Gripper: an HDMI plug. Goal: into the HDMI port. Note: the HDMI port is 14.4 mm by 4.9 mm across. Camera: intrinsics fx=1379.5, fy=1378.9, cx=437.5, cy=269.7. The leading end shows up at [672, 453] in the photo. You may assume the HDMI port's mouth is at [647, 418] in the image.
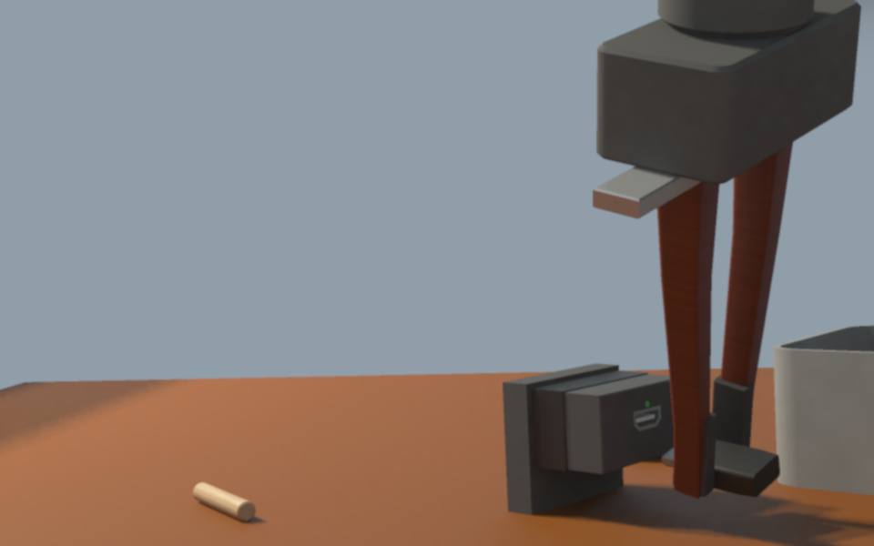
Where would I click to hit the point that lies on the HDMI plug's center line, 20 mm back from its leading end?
[722, 465]

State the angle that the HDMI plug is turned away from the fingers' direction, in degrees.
81

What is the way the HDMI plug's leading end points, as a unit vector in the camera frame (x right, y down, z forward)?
[-0.74, -0.11, 0.66]

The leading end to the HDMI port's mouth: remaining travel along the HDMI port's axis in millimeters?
12 mm

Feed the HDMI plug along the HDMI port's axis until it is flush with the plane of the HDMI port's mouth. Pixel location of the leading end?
[643, 450]

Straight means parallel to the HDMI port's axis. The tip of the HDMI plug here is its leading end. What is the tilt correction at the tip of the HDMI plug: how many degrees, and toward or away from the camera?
3° away from the camera

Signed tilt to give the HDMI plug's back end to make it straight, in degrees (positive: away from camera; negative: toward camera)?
-3°

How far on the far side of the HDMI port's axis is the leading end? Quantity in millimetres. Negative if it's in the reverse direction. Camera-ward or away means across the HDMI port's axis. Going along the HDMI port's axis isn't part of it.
-1

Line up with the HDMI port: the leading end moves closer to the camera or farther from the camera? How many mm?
1 mm farther

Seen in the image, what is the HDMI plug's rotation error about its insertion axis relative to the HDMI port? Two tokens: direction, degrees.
anticlockwise 16

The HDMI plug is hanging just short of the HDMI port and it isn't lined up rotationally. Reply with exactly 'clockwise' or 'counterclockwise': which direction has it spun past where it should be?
counterclockwise

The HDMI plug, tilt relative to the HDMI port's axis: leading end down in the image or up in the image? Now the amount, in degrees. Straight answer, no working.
6° up

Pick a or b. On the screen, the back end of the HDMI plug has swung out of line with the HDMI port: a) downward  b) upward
a

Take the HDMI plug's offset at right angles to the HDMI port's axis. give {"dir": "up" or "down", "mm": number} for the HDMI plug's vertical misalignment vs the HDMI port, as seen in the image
{"dir": "down", "mm": 11}

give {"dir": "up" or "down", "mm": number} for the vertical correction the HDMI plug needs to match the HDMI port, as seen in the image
{"dir": "up", "mm": 11}
